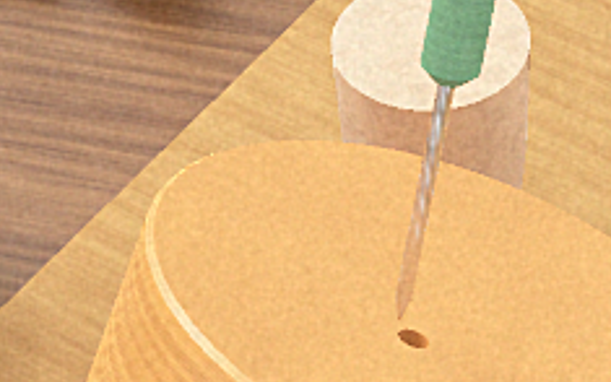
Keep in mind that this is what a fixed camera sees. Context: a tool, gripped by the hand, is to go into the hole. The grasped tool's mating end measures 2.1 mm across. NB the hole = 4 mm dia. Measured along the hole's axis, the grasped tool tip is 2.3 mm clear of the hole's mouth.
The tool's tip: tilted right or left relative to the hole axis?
Right

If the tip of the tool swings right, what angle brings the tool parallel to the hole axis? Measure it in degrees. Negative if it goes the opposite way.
-9

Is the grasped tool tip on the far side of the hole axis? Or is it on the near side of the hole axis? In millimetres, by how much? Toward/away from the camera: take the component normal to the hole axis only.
Near side, 1.0 mm

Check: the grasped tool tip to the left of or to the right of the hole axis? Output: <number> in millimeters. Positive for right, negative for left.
-2.6
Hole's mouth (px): (413, 338)
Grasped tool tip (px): (398, 318)
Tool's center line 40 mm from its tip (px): (458, 24)
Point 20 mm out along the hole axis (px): (468, 202)
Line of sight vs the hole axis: 61°
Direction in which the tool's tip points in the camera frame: [-0.18, 0.89, 0.42]
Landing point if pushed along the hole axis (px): (392, 334)
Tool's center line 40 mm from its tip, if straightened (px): (511, 39)
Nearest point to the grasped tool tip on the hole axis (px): (420, 323)
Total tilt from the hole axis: 9°
